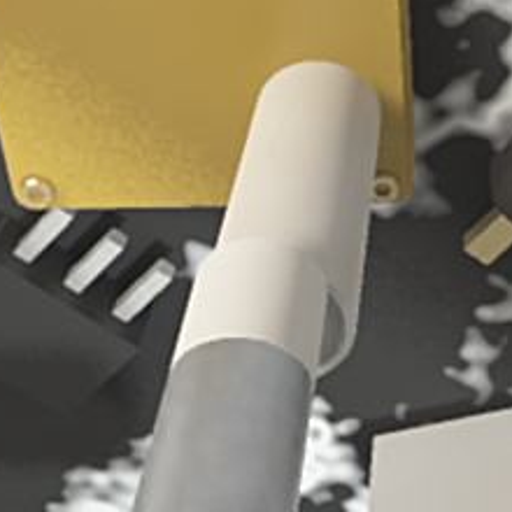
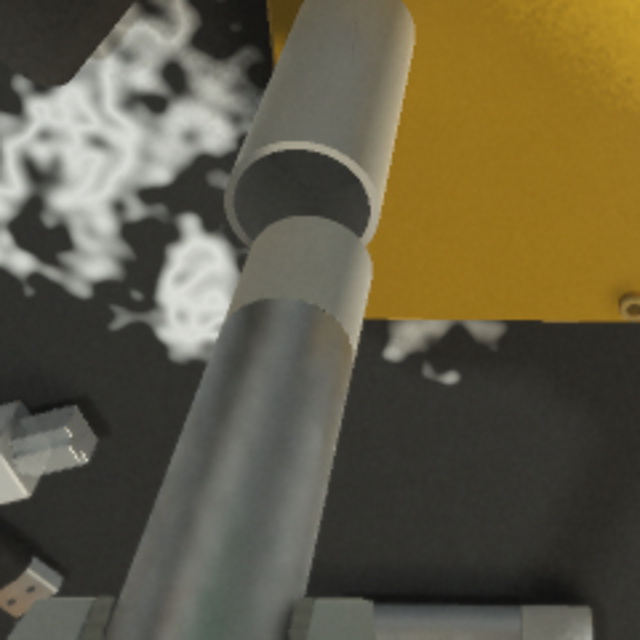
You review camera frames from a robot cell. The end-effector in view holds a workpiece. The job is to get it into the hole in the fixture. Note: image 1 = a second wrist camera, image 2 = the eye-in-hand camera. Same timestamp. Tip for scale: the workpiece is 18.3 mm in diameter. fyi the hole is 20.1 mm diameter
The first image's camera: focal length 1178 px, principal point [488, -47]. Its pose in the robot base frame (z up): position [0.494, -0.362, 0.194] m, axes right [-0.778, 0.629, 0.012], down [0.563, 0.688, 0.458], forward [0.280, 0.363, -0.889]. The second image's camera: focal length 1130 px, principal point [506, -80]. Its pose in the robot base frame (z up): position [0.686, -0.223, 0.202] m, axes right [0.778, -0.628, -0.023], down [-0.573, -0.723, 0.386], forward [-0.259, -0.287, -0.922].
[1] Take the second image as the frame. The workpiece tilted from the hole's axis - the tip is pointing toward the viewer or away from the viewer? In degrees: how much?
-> 1° away

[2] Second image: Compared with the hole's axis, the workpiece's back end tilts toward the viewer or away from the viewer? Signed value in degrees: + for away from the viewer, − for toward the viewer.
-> -1

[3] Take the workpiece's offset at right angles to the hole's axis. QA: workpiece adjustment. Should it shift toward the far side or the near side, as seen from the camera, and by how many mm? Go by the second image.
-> Near side, 8.5 mm

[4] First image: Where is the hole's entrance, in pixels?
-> [276, 326]

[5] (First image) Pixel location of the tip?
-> [262, 286]

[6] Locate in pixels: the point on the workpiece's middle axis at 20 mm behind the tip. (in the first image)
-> [238, 402]

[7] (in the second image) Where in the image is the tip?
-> [310, 265]

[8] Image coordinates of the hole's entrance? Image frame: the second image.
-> [301, 207]

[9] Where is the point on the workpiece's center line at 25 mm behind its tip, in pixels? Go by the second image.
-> [273, 393]

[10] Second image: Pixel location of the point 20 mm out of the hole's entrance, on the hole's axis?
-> [272, 302]

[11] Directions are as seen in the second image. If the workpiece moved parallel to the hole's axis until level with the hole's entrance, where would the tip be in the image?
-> [312, 258]

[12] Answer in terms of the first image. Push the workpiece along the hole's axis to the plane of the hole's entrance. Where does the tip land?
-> [264, 277]

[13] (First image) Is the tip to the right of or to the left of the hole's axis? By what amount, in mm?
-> 3.2 mm left

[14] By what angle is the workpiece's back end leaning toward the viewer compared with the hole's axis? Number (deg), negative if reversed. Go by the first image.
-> -1

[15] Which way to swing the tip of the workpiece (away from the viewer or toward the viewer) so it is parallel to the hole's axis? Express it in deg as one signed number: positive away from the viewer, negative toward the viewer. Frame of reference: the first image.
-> 1
